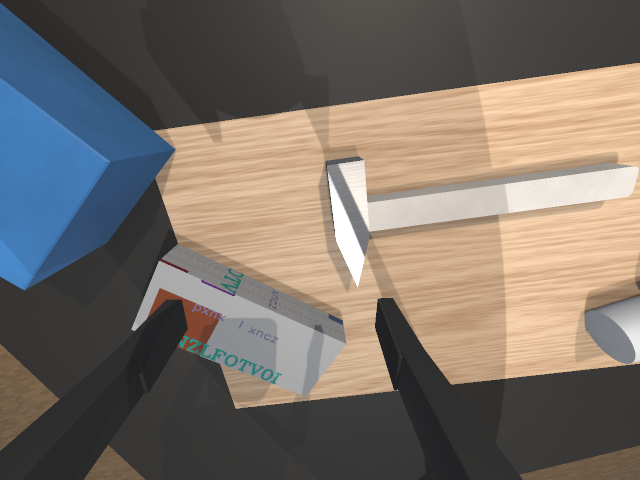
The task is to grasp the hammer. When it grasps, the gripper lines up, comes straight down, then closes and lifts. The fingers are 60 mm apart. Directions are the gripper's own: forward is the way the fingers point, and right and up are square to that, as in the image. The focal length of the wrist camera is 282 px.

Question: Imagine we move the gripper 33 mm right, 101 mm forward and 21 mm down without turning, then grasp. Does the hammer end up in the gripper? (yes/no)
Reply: yes
